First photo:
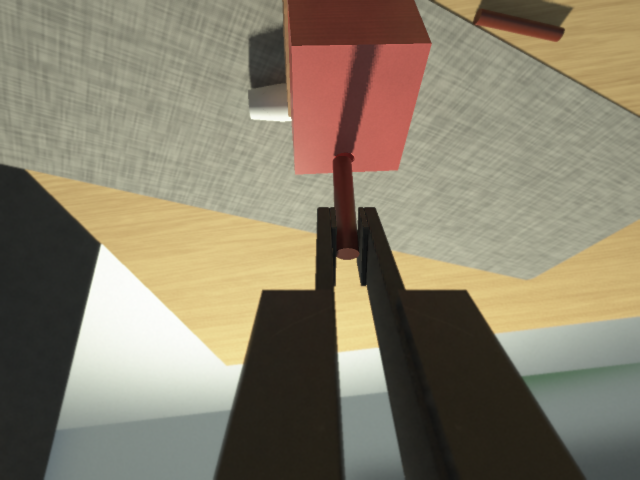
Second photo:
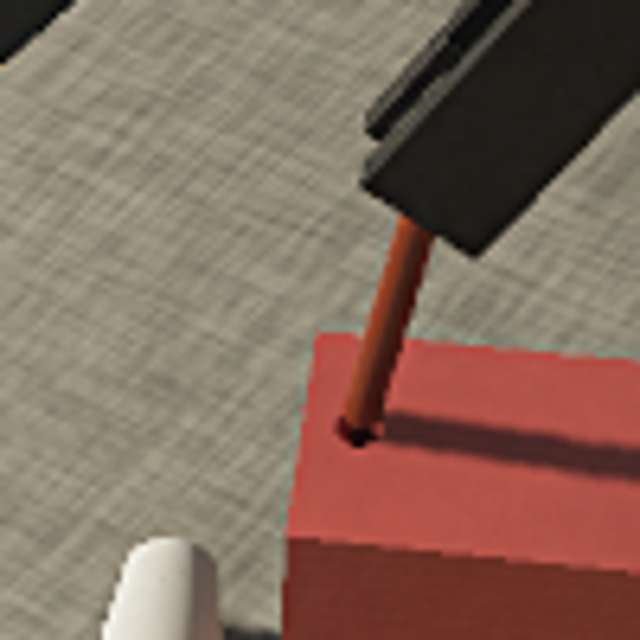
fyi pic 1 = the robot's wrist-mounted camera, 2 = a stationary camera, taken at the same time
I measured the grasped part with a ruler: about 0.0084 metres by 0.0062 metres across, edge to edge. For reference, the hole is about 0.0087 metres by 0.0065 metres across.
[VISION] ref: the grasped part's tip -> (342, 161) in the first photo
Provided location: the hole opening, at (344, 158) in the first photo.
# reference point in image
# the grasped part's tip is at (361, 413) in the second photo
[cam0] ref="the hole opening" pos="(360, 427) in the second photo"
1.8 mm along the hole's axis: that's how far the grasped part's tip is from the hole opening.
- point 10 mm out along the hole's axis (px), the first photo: (347, 175)
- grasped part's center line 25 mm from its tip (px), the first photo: (344, 198)
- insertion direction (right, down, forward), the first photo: [-0.09, -0.83, 0.56]
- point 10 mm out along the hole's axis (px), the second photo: (363, 379)
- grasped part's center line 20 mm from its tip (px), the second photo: (391, 313)
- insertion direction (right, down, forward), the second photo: [0.03, 0.76, 0.65]
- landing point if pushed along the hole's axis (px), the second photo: (360, 421)
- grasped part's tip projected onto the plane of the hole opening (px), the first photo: (341, 158)
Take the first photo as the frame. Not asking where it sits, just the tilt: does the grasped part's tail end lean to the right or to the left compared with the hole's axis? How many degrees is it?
left, 3°
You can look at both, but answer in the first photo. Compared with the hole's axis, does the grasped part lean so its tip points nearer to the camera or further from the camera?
further
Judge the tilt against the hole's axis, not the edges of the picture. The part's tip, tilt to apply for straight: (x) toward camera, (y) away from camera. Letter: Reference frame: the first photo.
x
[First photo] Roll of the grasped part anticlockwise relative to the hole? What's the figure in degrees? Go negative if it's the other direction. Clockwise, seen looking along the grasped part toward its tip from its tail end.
1
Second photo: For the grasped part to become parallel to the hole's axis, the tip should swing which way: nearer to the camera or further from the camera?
further
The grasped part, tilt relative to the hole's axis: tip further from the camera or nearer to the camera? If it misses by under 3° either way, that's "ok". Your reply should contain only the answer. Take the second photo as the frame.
nearer
